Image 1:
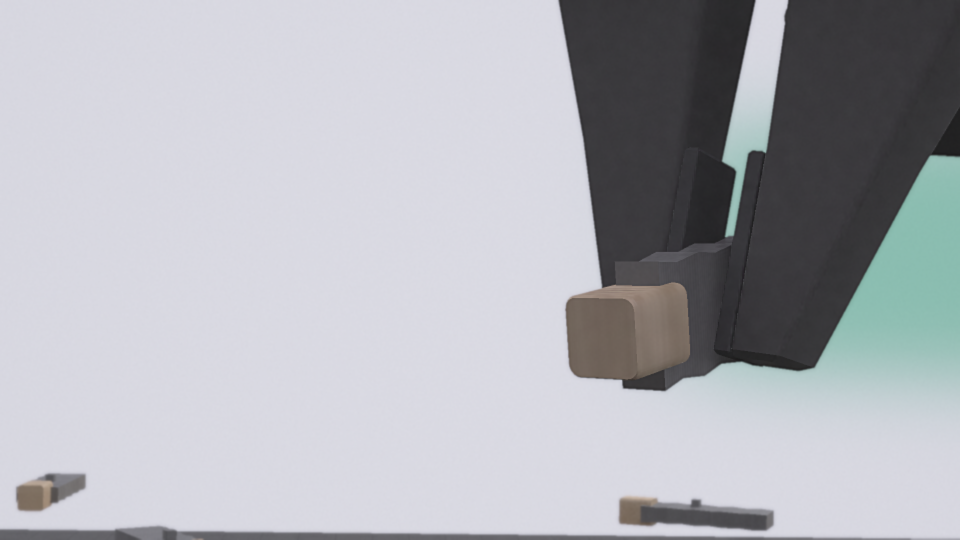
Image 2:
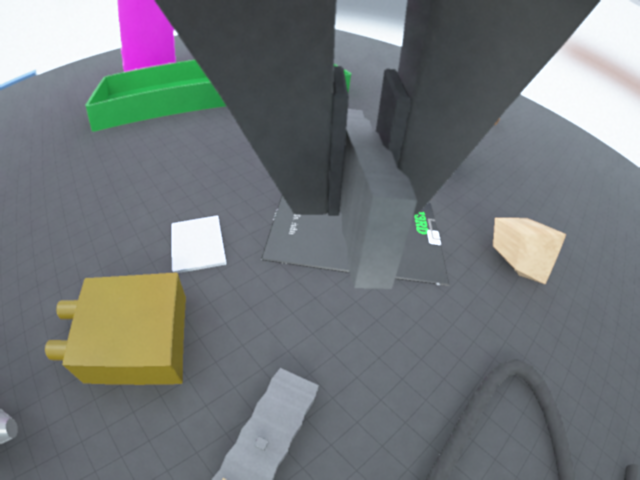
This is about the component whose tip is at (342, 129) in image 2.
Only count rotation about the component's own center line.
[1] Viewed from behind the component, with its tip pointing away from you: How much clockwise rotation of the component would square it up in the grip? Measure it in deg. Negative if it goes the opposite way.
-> -5
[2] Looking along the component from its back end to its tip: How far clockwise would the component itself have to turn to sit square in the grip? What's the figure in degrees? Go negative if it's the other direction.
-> -5
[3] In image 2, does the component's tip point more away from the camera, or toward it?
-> Away
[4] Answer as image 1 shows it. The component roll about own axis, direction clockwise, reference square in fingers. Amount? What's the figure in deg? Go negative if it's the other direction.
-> -5
